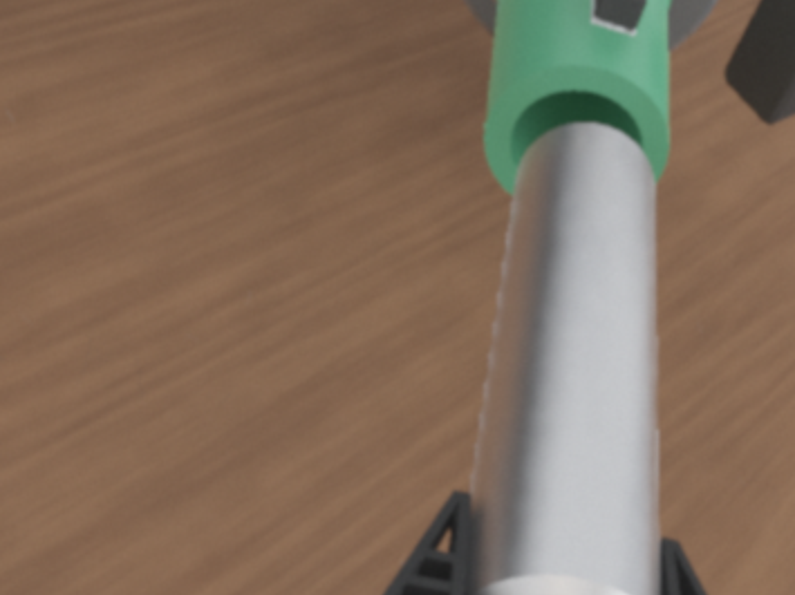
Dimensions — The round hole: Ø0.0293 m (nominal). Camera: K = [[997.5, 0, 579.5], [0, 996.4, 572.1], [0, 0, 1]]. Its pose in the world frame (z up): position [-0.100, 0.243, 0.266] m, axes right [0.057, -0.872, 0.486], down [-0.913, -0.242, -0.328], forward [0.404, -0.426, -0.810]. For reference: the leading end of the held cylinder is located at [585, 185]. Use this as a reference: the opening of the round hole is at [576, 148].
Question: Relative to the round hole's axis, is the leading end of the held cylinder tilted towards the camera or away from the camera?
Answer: Away
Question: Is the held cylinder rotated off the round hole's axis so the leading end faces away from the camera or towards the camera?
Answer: Away
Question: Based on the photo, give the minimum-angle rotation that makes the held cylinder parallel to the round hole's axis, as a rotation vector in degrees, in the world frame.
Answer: [0, -10, 6]
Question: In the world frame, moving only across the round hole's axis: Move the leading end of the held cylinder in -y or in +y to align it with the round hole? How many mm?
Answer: 1 mm -y
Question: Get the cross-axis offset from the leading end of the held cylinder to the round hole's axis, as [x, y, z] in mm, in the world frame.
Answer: [-0.3, -0.5, -5.8]
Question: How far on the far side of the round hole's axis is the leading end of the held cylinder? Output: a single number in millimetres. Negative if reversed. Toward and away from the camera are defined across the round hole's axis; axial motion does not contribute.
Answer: -5
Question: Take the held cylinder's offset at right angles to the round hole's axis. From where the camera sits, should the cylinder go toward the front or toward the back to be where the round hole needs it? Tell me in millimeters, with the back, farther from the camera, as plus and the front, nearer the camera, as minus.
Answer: +5 mm
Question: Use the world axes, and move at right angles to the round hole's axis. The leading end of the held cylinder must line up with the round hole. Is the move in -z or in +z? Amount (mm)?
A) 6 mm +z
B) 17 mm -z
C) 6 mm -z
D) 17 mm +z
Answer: C
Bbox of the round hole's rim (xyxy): [510, 90, 643, 200]
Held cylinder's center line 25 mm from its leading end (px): [580, 256]
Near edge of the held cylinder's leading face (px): [588, 127]
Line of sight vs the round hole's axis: 40°
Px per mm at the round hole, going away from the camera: 3.8
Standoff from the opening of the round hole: 17 mm
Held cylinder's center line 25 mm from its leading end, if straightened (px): [581, 276]
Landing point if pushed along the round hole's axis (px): [587, 128]
